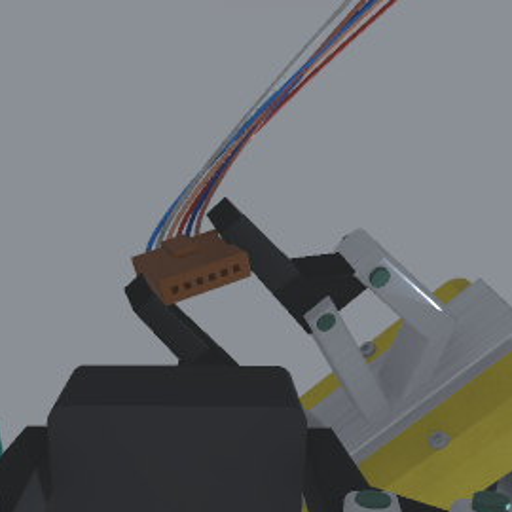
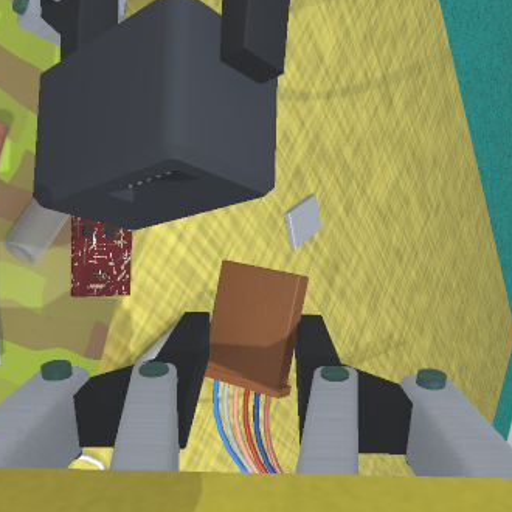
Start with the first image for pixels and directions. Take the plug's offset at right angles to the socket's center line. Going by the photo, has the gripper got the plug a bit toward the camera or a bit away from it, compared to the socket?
A bit toward the camera, 30 mm.

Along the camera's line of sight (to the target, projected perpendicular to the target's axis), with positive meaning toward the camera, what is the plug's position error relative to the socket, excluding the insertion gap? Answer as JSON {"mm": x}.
{"mm": 30}

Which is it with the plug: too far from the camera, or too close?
Too close to the camera, 30 mm.

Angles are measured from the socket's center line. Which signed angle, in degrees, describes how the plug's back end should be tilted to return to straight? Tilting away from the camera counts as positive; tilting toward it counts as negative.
+3°

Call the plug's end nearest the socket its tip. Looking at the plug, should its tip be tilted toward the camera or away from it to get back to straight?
toward

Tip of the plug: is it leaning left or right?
Right.

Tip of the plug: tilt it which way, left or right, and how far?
15° to the left

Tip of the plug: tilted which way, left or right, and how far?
15° to the right

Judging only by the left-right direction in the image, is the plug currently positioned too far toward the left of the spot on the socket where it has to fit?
Yes

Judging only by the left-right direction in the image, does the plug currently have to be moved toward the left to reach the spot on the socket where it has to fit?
No
